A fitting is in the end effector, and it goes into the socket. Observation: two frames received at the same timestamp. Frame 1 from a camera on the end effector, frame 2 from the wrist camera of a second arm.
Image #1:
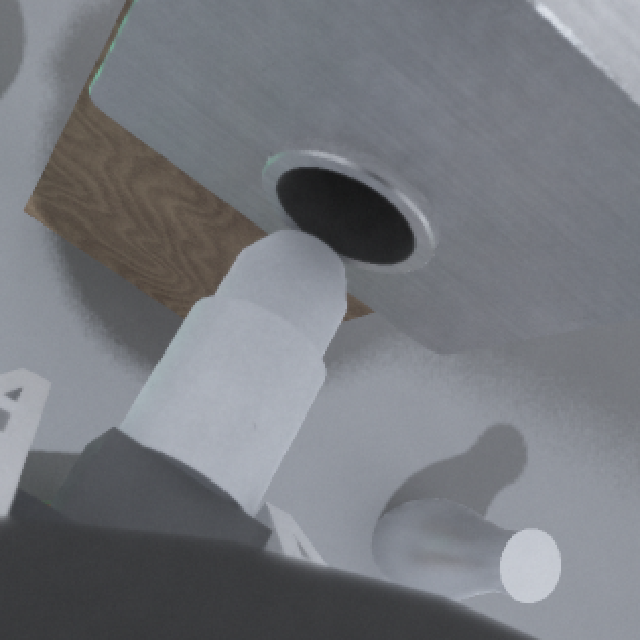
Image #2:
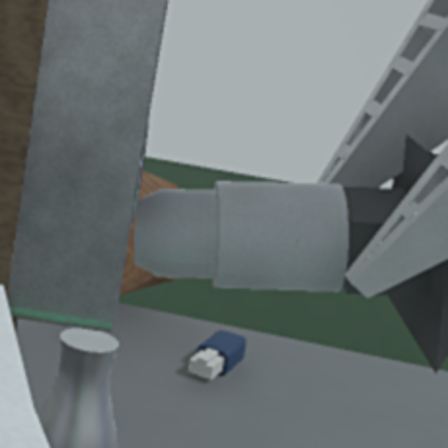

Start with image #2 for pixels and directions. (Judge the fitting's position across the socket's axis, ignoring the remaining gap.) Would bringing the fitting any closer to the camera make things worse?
No
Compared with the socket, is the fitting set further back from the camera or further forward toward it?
Further back
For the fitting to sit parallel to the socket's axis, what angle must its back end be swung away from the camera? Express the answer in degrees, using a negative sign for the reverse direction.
5
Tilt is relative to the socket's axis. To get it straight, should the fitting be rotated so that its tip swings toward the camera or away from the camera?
Toward the camera
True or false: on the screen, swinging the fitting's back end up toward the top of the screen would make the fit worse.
True
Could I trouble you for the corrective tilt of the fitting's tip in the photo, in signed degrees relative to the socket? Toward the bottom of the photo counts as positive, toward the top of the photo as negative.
-7°
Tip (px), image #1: (305, 260)
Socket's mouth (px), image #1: (344, 218)
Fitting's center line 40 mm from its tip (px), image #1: (179, 483)
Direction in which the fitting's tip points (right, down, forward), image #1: [0.46, -0.83, 0.31]
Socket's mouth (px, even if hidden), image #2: (139, 165)
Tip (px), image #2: (135, 231)
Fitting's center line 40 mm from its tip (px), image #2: (335, 237)
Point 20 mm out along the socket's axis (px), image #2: (238, 180)
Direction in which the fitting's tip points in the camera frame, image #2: [-0.99, -0.02, 0.13]
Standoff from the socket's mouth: 1.6 mm
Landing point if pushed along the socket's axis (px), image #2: (127, 230)
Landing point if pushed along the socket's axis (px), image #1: (310, 251)
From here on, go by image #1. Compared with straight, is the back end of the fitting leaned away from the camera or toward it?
Toward the camera
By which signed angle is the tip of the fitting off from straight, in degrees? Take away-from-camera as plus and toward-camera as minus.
+9°
